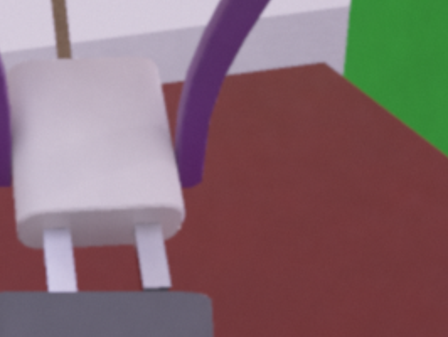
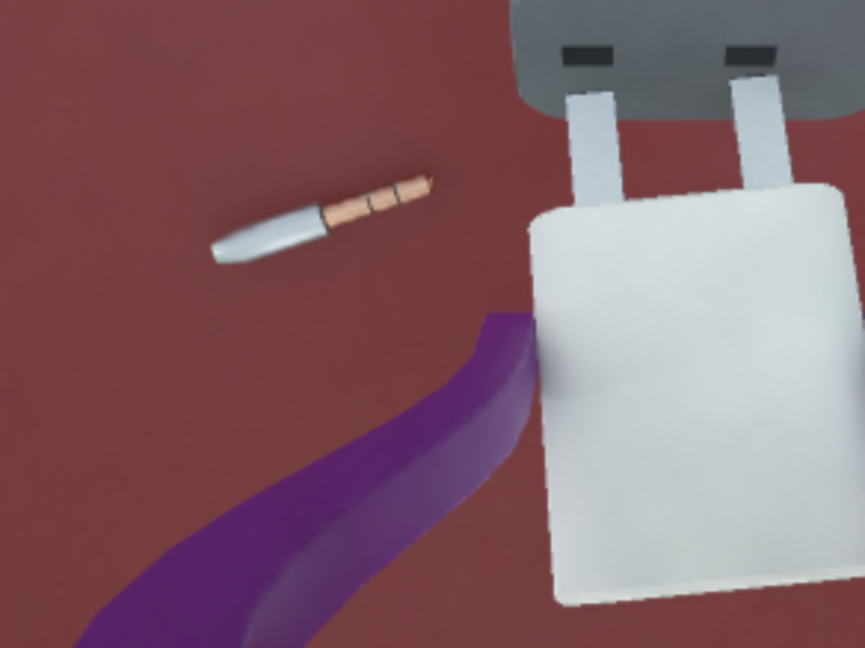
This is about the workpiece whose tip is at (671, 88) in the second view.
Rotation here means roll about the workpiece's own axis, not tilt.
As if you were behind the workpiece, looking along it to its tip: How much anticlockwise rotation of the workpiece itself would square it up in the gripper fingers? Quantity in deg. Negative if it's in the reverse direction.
-2
